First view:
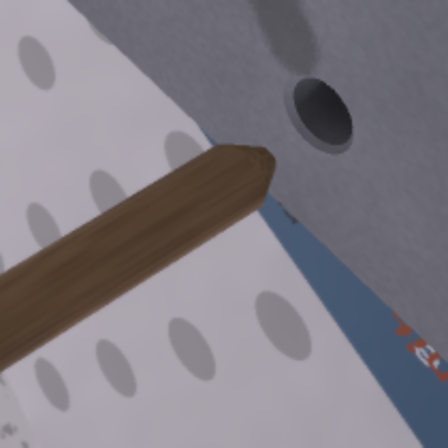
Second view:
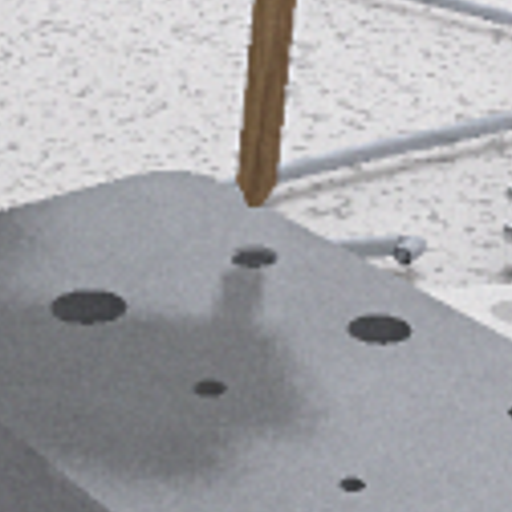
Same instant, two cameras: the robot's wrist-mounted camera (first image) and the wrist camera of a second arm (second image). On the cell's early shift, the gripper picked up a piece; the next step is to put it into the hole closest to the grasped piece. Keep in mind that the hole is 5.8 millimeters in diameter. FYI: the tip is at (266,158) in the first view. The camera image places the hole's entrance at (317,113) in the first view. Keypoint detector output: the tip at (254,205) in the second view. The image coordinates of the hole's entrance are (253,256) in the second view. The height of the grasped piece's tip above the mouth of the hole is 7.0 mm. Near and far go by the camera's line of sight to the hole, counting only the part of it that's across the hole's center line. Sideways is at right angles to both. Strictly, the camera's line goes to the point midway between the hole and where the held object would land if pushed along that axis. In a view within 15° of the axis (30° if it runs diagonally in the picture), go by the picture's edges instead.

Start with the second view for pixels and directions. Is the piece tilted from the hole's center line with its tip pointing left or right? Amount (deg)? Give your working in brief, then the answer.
Tip at (254,205)
20 mm back along its center line: (268,62)
If it were straight, that would be at (257,65)
The difference has a component of 11.3 px right
At about 7.63 px/mm, that's 11.3 / 7.63 = 1.5 mm
Its tail end leans asin(1.5 / 20) = 4° that way, so its tip points left
=> left, 4°
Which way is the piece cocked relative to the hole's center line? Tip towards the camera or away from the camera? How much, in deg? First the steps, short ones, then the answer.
Tip at (254,205)
20 mm back along its center line: (268,62)
If it were straight, that would be at (257,65)
The difference has a component of 4.1 px away from the camera
At about 2.5 px/mm, that's 4.1 / 2.5 = 1.6 mm
Its tail end leans asin(1.6 / 20) = 5° that way, so its tip points towards the camera
=> towards, 5°
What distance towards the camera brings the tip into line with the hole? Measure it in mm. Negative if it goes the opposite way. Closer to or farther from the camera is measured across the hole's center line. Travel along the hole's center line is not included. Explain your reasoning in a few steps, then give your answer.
The second view: tip at (254,205), hole at (253,256)
The first view: tip at (266,158), hole at (317,113)
Let g be the gap along the axis, d the offset away from the second view's camera, and s the offset to the right in the second view
s ≈ 0.0 mm
In the second view it looks 6.9 mm out along the axis: 0.91 g + 0.42 d = 6.9
In the first view it looks 1.3 mm across the axis (down is positive): 0.98 d - 0.18 s = 1.3
Solving: g = 7.0 mm, d = 1.3 mm
=> 1.3
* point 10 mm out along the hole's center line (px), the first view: (232,155)
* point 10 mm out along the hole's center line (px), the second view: (254,188)
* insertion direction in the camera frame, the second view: [-0.03, 0.89, 0.46]
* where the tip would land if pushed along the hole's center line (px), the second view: (253,252)
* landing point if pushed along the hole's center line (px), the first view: (325,128)
